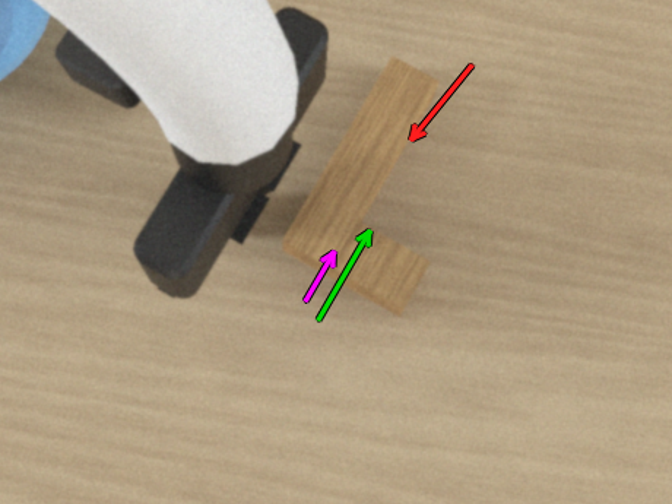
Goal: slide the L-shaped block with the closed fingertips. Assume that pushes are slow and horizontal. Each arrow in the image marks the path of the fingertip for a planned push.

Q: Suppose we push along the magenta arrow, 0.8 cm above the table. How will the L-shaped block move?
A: It slides along with almost no turn.
